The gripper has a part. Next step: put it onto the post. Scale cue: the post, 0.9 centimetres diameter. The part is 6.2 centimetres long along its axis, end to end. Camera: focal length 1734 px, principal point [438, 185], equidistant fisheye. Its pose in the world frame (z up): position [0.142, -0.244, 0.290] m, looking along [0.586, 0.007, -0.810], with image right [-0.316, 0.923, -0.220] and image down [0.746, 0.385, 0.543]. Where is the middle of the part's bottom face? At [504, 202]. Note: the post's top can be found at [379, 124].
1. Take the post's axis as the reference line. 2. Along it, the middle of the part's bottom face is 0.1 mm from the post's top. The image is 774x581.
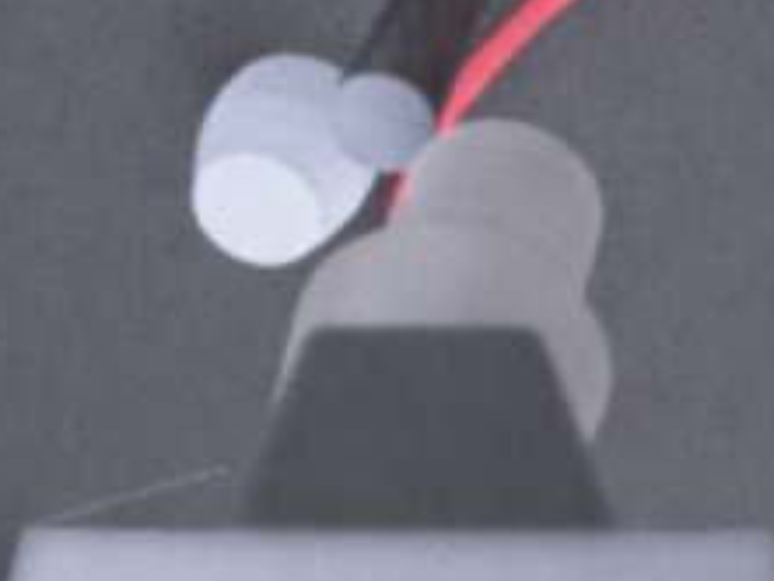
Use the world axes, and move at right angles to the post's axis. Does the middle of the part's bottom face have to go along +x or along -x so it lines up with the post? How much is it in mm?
2.2 mm -x
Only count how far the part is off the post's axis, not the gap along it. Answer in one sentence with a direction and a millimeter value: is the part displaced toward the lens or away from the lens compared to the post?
It is displaced 2.3 mm away from the lens.
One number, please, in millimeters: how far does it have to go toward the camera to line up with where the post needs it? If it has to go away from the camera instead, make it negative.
+2.3 mm
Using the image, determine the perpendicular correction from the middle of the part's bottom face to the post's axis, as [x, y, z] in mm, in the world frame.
[-2.2, -11.4, 0.0]
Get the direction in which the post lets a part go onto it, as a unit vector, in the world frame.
[0.00, 0.00, -1.00]
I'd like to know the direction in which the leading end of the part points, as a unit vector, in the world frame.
[0.00, 0.00, -1.00]
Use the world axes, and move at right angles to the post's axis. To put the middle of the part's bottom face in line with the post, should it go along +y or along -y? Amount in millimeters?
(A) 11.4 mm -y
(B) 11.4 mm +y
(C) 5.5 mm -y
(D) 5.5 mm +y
A
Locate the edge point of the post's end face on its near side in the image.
[396, 79]
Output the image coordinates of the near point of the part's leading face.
[538, 126]
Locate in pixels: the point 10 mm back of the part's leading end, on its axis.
[479, 276]
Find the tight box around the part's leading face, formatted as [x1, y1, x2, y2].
[409, 117, 601, 282]
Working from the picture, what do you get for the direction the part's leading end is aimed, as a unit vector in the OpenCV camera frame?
[0.22, -0.54, 0.81]
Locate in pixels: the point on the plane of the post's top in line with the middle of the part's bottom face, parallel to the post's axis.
[505, 201]
